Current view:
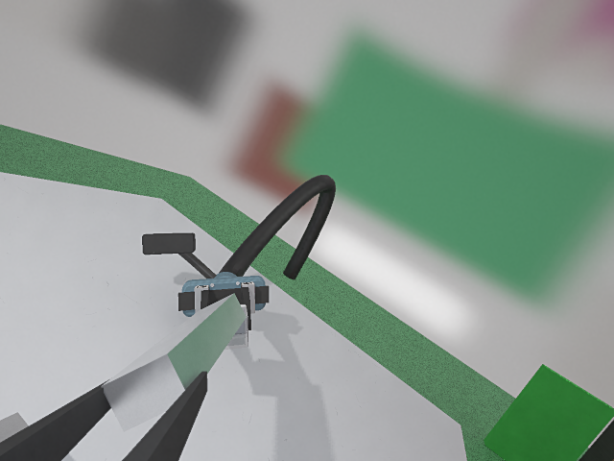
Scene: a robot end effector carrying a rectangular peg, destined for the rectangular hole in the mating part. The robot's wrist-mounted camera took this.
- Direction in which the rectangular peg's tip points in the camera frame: [0.01, -0.02, 1.00]
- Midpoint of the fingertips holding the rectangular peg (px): [166, 379]
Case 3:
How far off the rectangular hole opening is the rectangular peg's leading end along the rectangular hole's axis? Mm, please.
Unclear from this far: about 0 to 31 mm. A closer look would settle it.
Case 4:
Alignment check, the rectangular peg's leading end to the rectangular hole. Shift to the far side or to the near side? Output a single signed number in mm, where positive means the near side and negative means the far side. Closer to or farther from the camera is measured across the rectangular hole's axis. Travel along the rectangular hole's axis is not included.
-24.5
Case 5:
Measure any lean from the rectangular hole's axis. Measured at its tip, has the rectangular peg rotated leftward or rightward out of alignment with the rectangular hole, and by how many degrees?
Rightward, 14°
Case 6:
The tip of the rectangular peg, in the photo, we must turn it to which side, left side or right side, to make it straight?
left
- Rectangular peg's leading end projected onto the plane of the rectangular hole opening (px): [223, 306]
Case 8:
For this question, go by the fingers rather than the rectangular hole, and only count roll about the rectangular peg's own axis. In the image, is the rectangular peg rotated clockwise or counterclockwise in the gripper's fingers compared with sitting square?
counterclockwise
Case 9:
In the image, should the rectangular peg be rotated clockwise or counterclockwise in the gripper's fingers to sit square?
clockwise
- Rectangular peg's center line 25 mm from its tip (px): [213, 323]
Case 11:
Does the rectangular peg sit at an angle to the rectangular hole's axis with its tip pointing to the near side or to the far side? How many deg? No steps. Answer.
2° to the near side
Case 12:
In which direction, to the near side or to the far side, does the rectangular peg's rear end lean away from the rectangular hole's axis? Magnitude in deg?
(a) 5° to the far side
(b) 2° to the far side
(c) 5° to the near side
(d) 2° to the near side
b
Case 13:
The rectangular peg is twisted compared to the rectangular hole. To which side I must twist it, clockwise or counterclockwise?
Clockwise
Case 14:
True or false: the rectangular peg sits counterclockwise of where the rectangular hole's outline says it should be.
True.
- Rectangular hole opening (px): [225, 333]
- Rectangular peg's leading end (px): [222, 313]
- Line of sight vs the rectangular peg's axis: 23°
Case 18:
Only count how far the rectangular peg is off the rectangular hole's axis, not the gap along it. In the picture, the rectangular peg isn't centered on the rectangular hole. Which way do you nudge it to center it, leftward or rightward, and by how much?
Rightward, 4.6 mm
